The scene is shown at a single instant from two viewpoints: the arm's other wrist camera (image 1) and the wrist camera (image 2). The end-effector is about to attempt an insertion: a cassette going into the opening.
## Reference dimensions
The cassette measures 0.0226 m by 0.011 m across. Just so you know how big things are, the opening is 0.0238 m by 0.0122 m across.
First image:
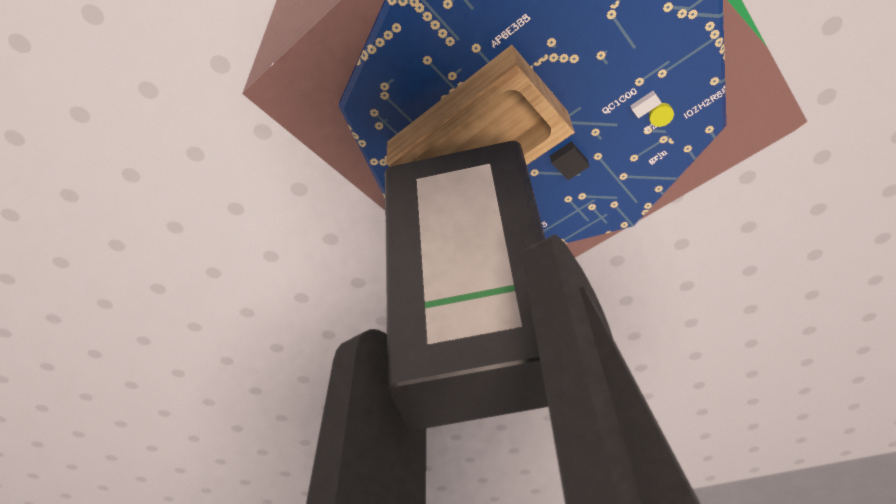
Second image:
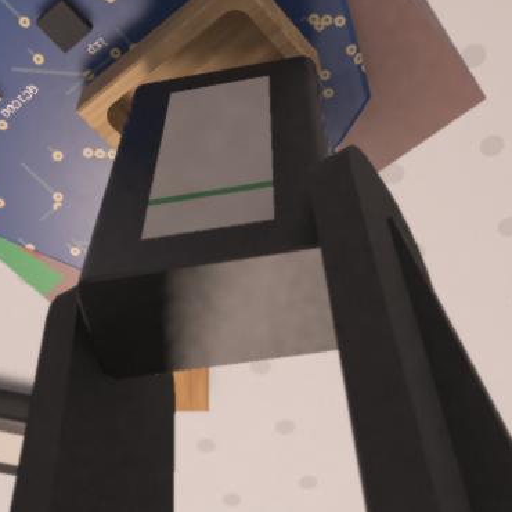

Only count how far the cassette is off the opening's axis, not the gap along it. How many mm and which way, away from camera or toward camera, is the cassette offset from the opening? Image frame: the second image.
0.9 mm toward the camera.
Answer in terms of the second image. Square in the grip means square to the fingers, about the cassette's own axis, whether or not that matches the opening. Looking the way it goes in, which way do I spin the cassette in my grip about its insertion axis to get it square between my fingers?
Counterclockwise
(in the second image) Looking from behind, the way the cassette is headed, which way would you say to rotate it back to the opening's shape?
Counterclockwise.
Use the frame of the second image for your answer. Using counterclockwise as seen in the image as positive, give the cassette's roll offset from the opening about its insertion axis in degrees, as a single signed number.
-29
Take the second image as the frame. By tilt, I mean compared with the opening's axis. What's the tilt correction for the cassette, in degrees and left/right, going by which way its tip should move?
2° left
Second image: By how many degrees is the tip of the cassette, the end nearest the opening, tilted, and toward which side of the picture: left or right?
2° to the right
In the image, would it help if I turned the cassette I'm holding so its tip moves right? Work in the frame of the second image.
No
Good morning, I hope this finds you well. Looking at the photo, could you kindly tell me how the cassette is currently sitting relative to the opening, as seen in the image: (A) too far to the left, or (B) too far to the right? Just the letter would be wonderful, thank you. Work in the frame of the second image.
B
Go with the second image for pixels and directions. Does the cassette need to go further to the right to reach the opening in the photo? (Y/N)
N
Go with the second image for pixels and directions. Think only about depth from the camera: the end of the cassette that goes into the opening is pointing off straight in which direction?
Away from the camera
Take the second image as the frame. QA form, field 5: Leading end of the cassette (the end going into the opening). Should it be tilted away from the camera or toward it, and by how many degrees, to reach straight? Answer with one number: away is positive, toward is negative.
-2°
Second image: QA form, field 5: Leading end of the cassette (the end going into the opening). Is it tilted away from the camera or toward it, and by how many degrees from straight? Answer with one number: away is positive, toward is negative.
2°
